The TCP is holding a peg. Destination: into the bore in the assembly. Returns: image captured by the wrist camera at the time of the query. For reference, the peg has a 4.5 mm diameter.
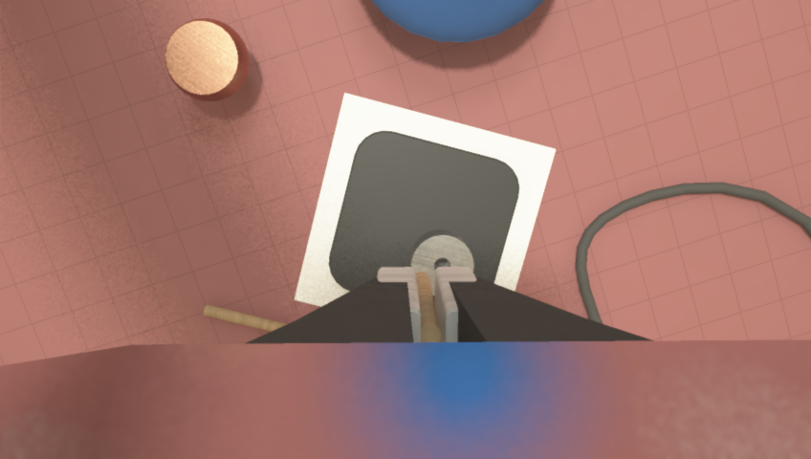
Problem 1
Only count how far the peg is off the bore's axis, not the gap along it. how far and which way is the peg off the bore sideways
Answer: 7 mm left
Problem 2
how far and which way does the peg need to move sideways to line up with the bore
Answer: 7 mm right
